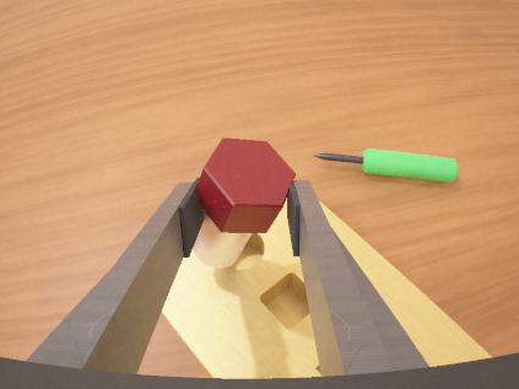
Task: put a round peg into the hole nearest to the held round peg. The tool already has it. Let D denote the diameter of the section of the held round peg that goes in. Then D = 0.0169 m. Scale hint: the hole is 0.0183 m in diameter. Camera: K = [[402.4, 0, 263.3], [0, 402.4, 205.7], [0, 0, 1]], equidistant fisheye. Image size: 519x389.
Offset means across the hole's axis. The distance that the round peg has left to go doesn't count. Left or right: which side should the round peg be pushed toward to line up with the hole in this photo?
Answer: right
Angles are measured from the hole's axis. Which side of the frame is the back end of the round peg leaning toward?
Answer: Right
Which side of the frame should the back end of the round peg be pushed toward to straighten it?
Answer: Left
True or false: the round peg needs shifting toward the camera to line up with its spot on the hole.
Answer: False
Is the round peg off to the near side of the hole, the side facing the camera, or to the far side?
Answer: near
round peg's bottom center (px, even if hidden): [215, 247]
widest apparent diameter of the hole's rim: 48 px
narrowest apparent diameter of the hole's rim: 42 px
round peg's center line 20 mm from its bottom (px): [229, 217]
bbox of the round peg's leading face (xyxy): [195, 229, 235, 266]
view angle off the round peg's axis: 31°
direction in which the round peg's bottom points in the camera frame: [-0.31, 0.55, 0.78]
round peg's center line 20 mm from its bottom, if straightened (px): [208, 216]
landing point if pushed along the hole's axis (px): [218, 261]
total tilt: 19°
